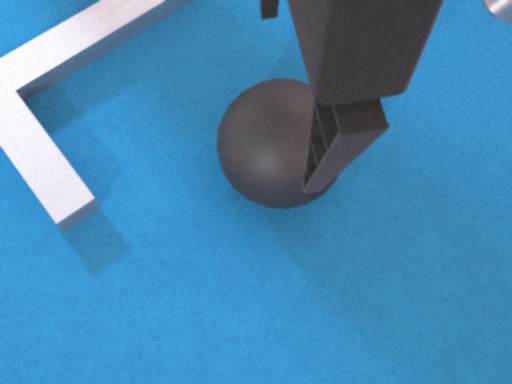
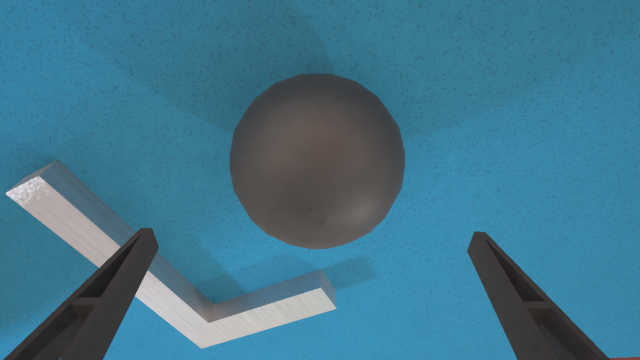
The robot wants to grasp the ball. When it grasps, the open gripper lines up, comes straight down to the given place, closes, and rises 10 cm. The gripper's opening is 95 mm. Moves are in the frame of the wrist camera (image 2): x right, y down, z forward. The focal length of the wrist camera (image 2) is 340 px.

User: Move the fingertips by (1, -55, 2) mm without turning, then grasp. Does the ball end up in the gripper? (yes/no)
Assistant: no

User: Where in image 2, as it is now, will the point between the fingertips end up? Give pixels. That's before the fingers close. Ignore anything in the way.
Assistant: (317, 60)

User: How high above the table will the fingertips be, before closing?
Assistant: 50 mm

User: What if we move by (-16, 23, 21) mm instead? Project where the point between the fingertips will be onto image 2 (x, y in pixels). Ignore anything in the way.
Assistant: (272, 293)

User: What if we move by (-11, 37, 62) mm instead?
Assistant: (293, 294)
